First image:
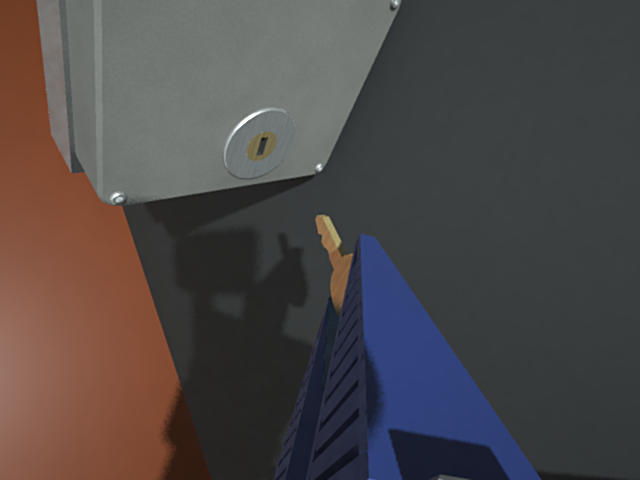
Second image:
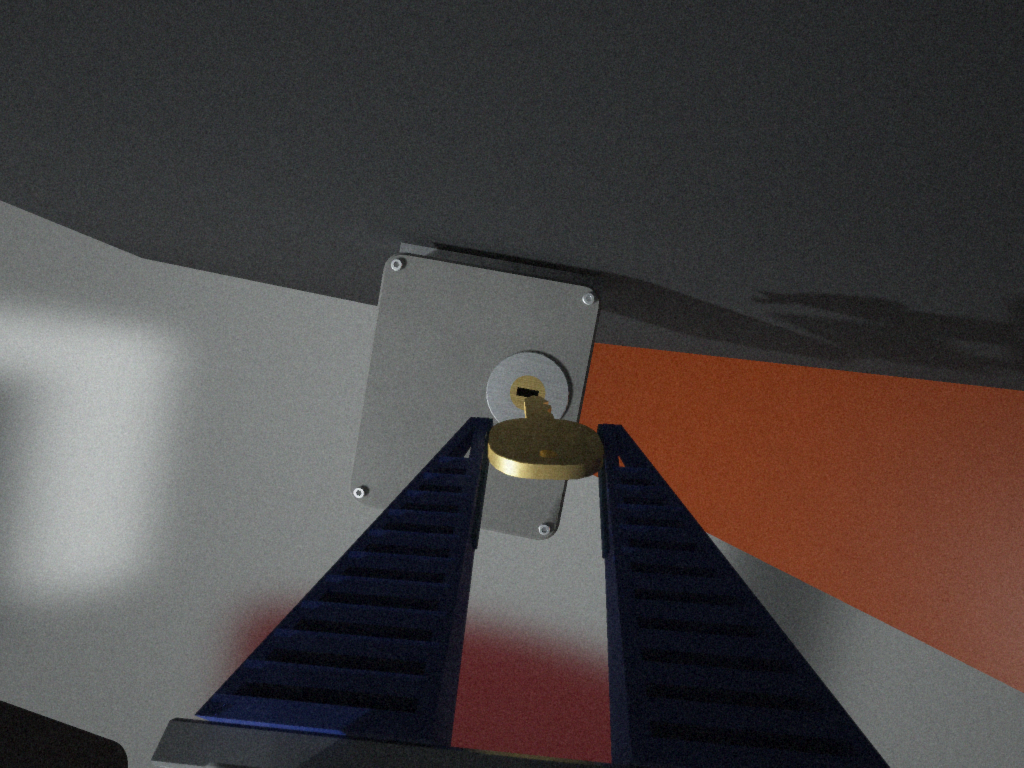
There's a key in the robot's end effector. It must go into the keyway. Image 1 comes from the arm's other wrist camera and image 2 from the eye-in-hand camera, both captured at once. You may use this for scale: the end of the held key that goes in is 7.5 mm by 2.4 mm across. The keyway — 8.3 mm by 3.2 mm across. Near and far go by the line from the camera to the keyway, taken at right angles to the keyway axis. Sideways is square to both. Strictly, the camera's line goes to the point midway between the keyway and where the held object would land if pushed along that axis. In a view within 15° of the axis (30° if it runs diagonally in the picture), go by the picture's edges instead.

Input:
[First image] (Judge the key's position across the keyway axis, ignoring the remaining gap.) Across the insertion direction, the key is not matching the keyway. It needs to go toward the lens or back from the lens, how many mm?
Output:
Toward the lens, 3 mm.
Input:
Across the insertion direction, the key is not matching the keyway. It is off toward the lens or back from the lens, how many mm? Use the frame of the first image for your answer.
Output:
Back from the lens, 3 mm.
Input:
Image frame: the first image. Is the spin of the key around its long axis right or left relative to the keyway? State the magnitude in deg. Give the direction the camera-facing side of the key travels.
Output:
Left, 8.0°
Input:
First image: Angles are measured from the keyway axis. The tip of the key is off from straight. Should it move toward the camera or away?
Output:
toward
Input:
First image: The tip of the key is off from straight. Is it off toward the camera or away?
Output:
away
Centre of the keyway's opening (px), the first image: [261, 146]
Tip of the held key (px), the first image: [319, 217]
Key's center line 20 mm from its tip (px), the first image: [341, 264]
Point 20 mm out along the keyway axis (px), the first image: [291, 179]
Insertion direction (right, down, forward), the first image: [-0.59, -0.70, 0.40]
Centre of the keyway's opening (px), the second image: [527, 393]
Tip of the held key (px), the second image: [536, 399]
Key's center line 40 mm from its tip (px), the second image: [547, 459]
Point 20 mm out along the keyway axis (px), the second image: [526, 397]
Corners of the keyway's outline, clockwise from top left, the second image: [517, 386], [539, 390], [537, 399], [516, 395]
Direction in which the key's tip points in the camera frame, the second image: [-0.01, -0.30, 0.95]
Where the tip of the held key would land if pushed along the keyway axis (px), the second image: [536, 390]
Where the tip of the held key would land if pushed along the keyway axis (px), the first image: [263, 152]
